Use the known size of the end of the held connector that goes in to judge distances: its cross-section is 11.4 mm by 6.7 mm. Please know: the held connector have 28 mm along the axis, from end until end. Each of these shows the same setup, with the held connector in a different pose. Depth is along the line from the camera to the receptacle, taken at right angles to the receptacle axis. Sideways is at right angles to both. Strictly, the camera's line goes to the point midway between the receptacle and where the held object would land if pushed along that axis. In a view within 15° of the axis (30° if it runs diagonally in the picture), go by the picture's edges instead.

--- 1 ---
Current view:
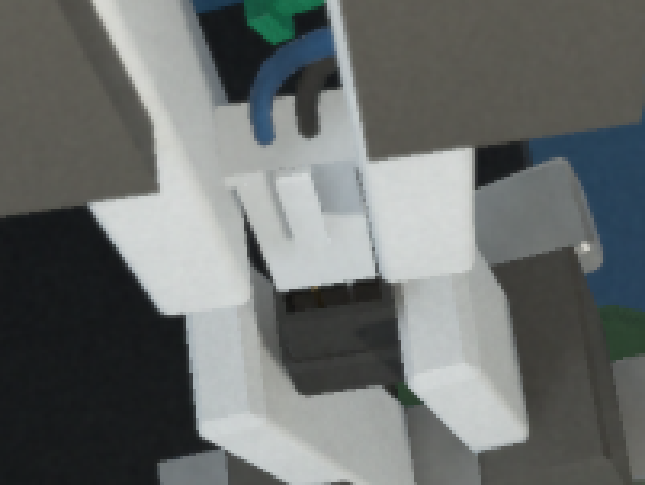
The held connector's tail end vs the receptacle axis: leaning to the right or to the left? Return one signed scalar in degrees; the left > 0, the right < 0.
0.0

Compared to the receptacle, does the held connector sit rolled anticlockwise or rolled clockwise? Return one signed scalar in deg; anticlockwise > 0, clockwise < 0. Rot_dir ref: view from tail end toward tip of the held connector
0.0

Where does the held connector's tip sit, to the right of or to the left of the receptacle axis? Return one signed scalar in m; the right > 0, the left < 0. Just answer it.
0.0000
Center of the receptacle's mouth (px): (330, 279)
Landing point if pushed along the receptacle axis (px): (330, 279)
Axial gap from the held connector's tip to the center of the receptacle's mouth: 0.0061 m

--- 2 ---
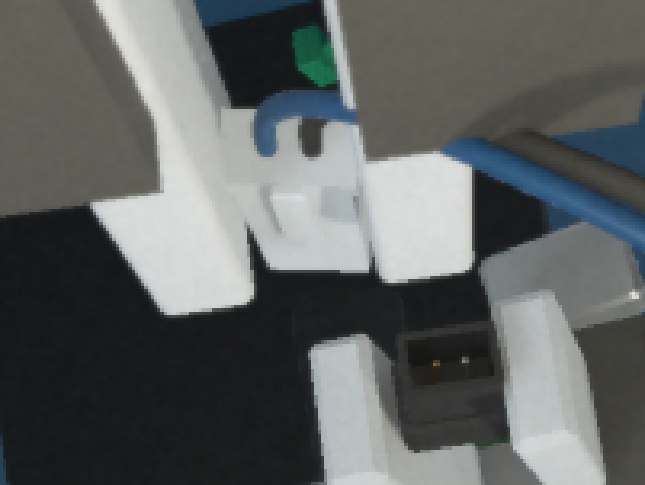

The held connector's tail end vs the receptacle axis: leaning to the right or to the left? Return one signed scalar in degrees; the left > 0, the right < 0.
0.0

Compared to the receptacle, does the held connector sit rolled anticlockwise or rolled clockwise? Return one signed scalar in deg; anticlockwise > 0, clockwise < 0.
-10.0

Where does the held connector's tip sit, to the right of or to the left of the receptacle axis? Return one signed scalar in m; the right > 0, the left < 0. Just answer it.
-0.0133
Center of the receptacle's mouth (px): (449, 358)
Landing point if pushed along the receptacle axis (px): (348, 336)
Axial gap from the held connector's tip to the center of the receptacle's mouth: 0.0299 m

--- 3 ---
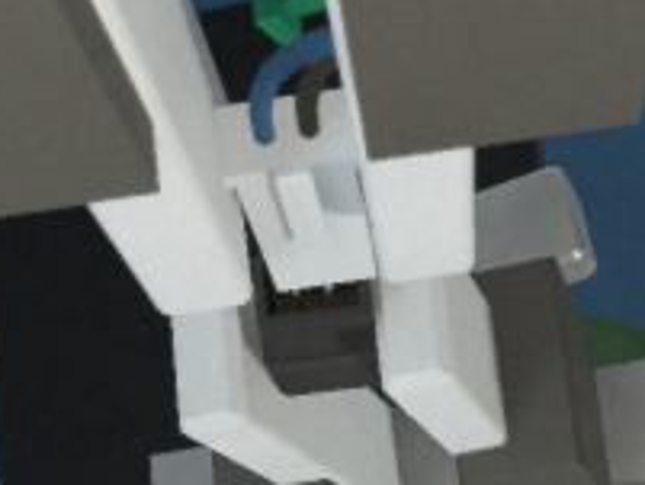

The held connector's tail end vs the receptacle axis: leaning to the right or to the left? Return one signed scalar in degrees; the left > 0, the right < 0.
0.0

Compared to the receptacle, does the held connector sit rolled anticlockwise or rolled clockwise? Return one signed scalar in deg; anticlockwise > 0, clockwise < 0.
+1.5

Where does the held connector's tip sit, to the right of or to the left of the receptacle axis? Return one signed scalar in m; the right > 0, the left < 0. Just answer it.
+0.0025
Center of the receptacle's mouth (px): (310, 284)
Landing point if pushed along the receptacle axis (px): (334, 294)
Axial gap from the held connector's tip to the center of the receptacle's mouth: 0.0105 m

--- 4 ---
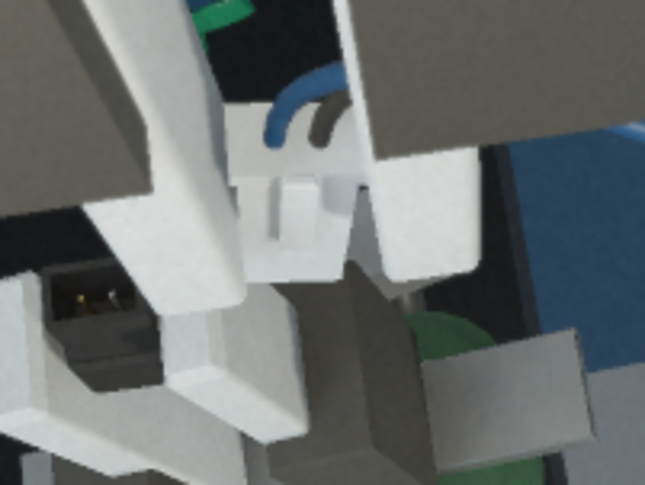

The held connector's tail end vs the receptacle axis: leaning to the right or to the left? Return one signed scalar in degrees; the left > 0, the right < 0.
-7.9

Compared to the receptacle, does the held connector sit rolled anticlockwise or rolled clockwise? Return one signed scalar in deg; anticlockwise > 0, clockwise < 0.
-2.6

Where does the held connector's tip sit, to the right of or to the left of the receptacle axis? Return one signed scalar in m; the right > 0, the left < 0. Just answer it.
+0.0235
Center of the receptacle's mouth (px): (92, 291)
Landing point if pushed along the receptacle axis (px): (318, 337)
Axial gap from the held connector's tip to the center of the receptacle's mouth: 0.0263 m
